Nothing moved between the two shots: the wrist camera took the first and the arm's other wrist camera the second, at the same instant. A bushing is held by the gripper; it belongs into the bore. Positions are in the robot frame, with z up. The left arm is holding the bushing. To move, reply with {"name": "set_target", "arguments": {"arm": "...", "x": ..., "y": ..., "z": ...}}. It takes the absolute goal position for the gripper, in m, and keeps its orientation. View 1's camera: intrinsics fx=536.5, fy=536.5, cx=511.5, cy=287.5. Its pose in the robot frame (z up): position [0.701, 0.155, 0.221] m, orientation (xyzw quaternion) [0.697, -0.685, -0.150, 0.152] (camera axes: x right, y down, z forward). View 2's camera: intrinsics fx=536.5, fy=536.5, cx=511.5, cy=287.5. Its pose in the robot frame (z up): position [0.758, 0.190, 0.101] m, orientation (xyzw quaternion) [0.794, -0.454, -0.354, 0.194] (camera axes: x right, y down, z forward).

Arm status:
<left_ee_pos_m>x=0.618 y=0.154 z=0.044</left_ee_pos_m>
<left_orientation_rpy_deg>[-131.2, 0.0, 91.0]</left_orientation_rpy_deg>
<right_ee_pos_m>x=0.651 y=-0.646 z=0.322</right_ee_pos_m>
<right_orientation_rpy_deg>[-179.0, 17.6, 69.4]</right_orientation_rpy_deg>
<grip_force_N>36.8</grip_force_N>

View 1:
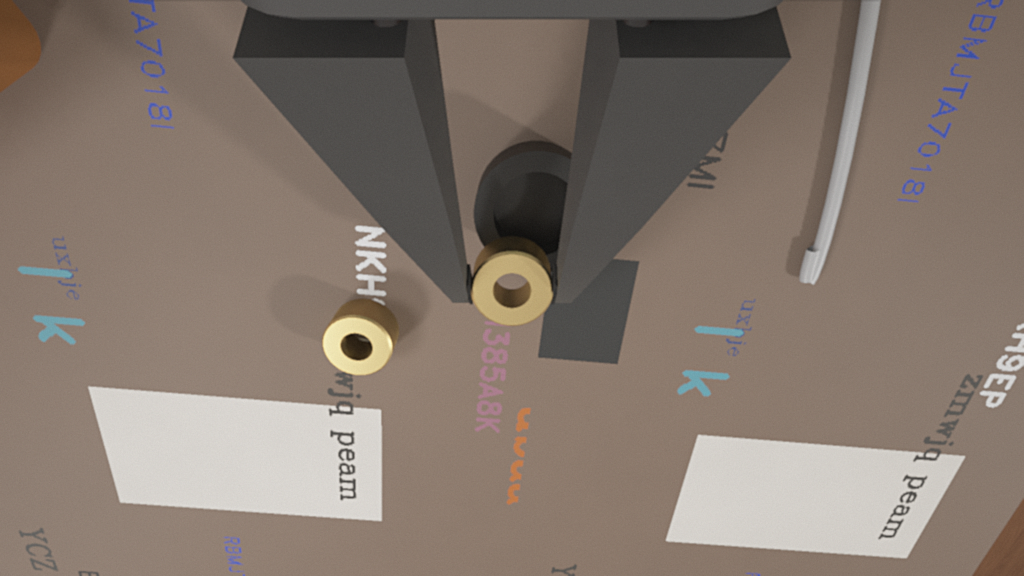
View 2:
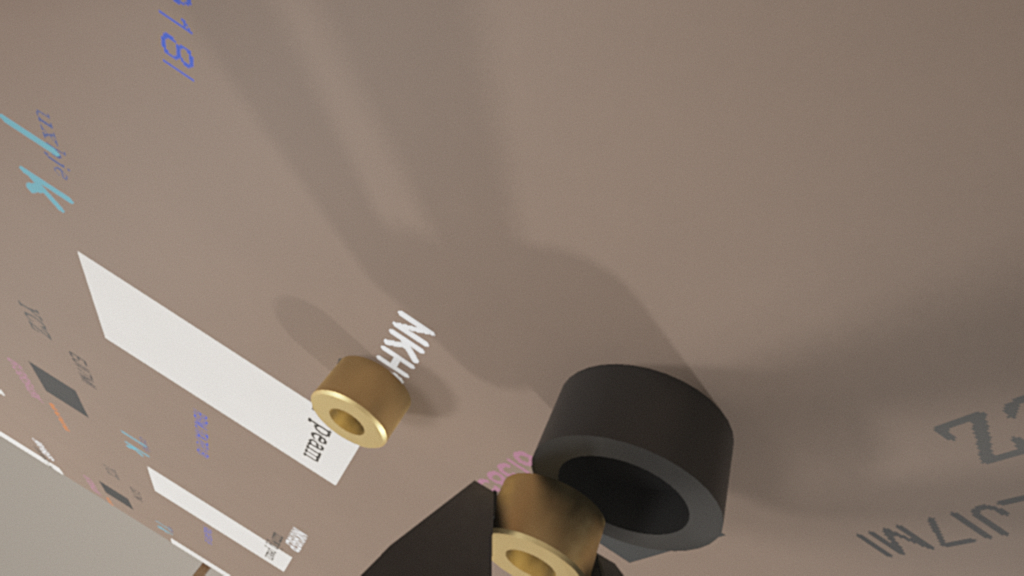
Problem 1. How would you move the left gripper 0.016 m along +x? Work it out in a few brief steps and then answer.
Now at x=0.618 y=0.154 z=0.044
Move by x=0.016 y=0.000 z=0.000
x: 0.618 + 0.016 = 0.634
y: 0.154 + 0.000 = 0.154
z: 0.044 + 0.000 = 0.044
Answer: {"name": "set_target", "arguments": {"arm": "left", "x": 0.634, "y": 0.154, "z": 0.044}}

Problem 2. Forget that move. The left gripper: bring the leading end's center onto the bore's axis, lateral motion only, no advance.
{"name": "set_target", "arguments": {"arm": "left", "x": 0.640, "y": 0.146, "z": 0.044}}
